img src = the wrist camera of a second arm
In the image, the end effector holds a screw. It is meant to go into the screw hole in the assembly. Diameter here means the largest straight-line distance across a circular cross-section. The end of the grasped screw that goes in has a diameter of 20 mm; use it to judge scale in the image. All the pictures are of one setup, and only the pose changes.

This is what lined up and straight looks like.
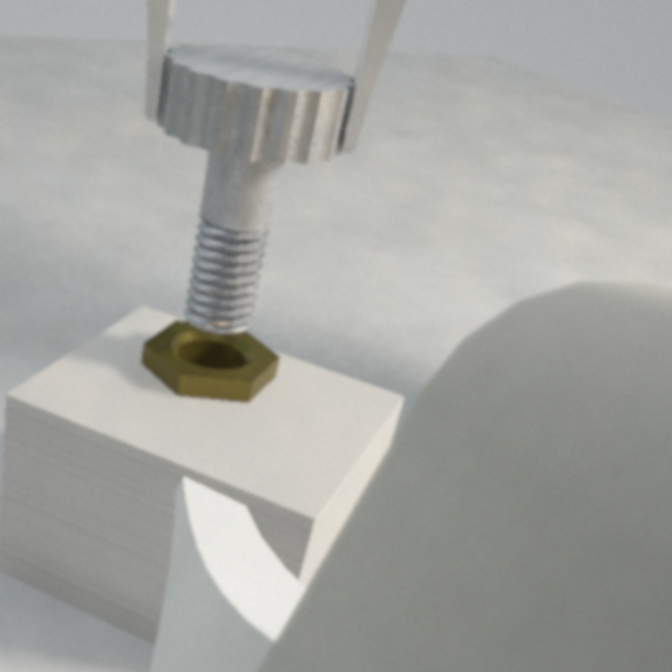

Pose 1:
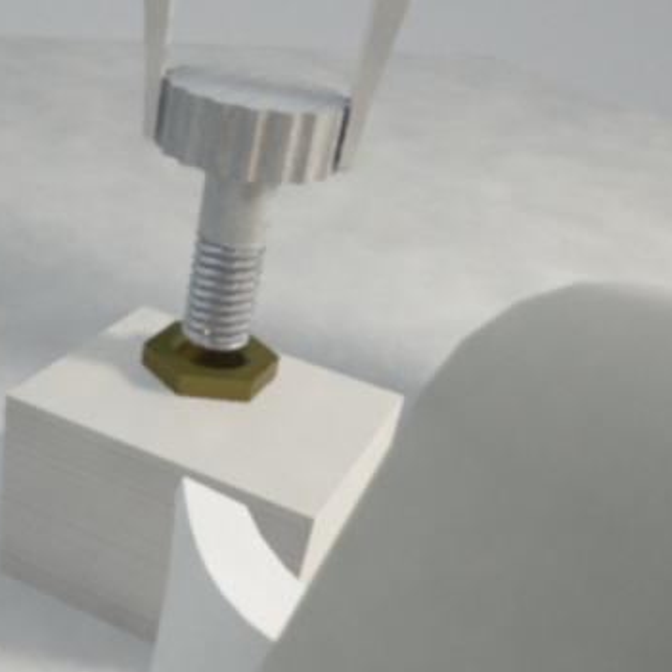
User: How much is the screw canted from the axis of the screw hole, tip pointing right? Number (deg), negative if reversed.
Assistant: 0

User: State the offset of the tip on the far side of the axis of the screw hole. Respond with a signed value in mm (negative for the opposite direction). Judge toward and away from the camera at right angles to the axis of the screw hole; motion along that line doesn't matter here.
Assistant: 0

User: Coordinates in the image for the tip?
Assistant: (214, 335)

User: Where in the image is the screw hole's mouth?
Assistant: (212, 349)

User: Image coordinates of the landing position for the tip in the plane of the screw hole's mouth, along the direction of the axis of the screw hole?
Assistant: (212, 349)

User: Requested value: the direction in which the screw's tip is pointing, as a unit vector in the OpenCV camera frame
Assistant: [-0.13, 0.83, 0.54]

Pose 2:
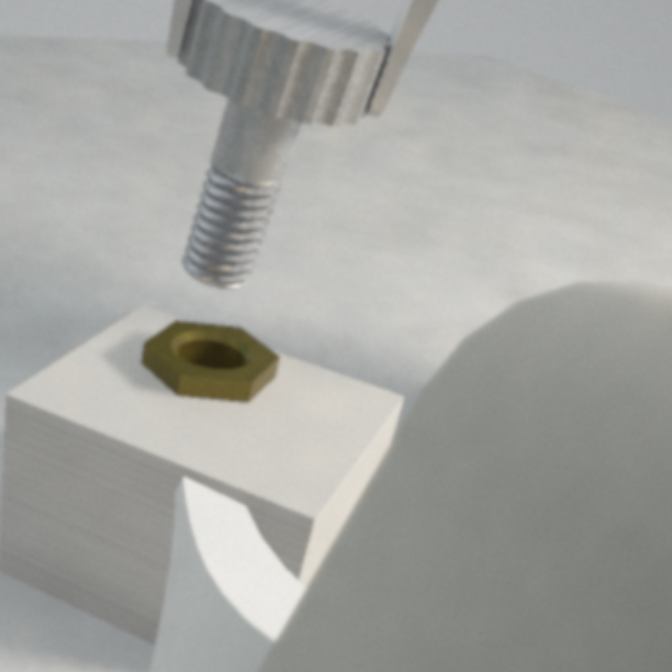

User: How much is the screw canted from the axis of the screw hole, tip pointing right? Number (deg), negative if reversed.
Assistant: -7

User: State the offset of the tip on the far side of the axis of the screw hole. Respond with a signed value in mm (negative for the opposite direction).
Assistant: -2

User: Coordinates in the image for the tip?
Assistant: (215, 271)

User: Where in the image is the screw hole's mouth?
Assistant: (212, 349)

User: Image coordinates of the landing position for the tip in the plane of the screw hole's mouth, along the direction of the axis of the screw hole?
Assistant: (202, 351)

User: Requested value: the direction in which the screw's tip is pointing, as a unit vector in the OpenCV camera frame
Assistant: [-0.24, 0.75, 0.61]

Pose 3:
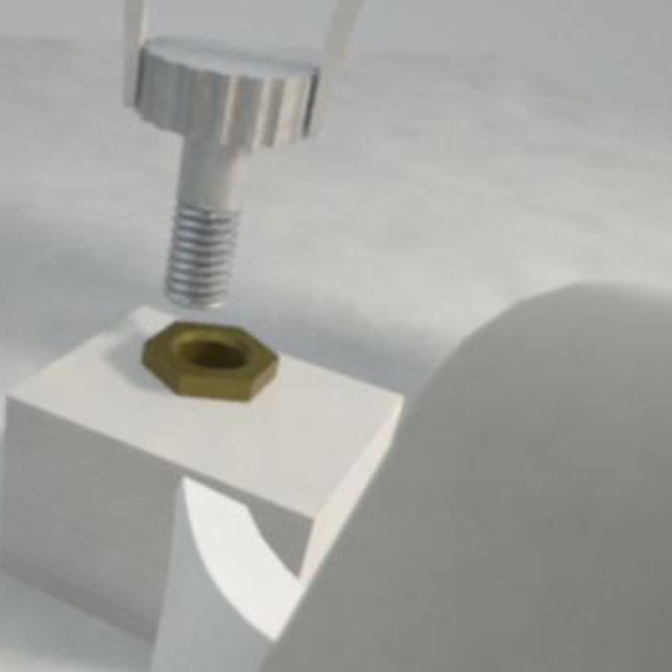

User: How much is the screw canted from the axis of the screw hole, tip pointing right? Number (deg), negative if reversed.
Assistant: 0

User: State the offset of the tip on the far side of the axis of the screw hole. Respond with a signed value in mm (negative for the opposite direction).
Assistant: 18

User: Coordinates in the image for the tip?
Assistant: (194, 296)

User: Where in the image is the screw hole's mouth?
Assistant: (212, 349)

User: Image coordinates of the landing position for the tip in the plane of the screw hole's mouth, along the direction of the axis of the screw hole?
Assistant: (190, 319)

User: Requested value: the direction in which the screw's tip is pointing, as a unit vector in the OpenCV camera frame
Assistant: [-0.13, 0.83, 0.54]

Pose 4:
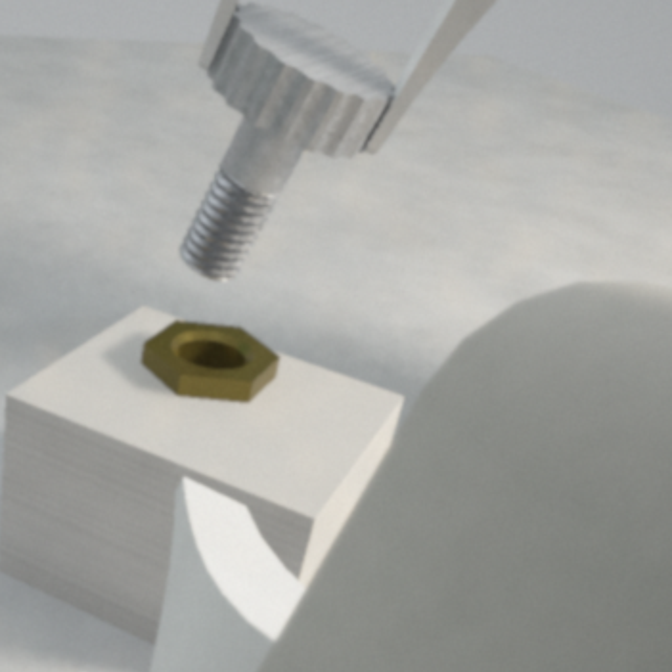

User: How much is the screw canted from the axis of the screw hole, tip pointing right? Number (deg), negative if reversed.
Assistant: -16

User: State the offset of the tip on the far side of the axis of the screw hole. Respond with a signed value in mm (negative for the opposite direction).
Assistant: 26

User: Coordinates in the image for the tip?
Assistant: (207, 263)

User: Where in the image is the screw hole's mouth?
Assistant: (212, 349)

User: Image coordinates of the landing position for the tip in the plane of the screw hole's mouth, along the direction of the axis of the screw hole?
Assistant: (200, 309)

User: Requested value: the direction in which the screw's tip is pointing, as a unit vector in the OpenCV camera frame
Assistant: [-0.39, 0.68, 0.62]

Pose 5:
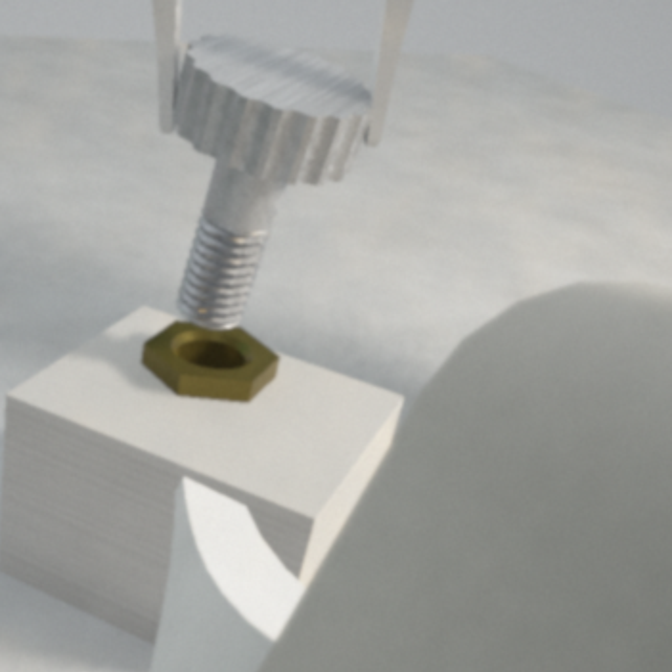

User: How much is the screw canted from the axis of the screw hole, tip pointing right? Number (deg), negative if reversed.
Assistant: -7

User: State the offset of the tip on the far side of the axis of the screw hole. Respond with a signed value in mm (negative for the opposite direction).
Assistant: 2

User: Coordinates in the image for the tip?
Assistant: (208, 311)

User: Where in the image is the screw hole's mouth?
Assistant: (212, 349)

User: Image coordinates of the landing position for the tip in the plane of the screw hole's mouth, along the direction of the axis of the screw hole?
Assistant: (202, 344)

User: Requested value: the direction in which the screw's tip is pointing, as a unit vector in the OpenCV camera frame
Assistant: [-0.24, 0.73, 0.64]

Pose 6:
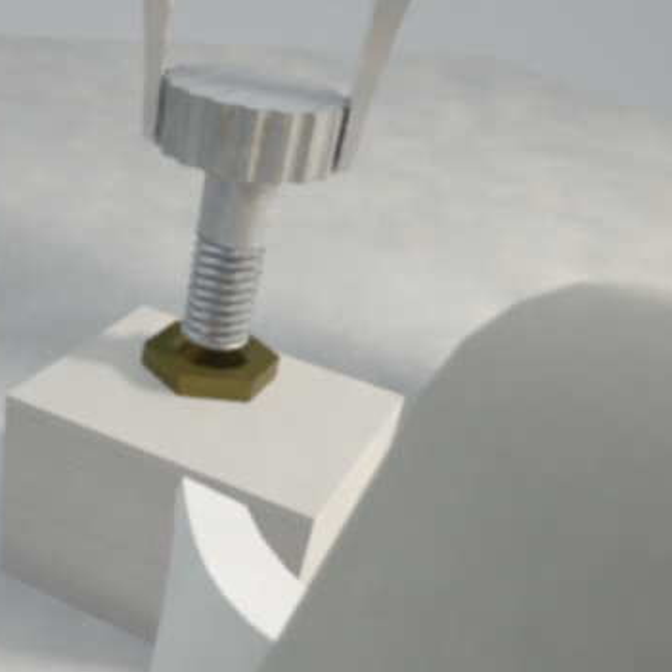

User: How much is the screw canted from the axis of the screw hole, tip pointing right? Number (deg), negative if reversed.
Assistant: 0

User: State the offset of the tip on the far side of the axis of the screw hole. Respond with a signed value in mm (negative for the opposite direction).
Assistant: 0

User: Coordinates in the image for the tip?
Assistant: (214, 335)

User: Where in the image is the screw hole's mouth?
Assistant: (212, 349)

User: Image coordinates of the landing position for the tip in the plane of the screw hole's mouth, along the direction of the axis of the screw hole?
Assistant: (212, 349)

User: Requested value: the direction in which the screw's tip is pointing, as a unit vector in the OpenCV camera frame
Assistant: [-0.13, 0.83, 0.54]

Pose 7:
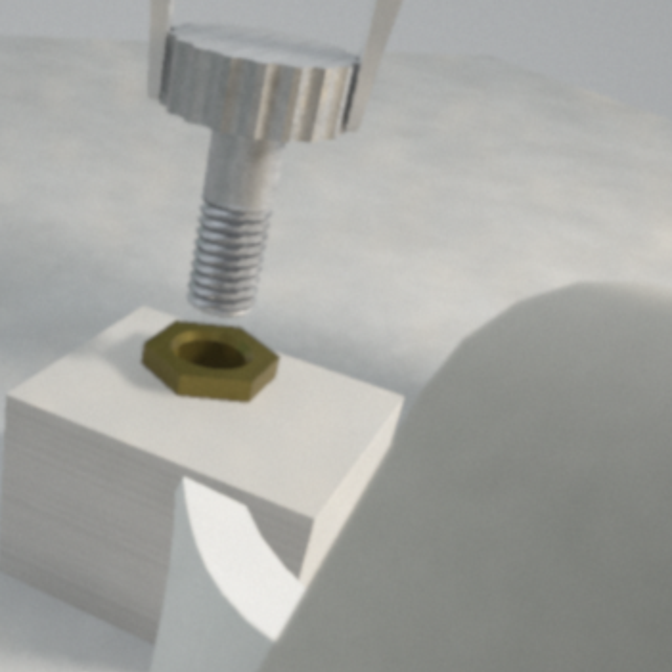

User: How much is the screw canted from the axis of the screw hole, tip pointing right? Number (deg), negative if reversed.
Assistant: 0

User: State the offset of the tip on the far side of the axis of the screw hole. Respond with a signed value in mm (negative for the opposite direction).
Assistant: 0

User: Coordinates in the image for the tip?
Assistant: (220, 303)

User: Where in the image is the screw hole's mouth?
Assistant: (212, 349)

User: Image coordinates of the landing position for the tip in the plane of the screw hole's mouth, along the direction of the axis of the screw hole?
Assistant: (212, 349)

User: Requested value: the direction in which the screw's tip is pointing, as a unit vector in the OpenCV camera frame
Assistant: [-0.13, 0.83, 0.54]
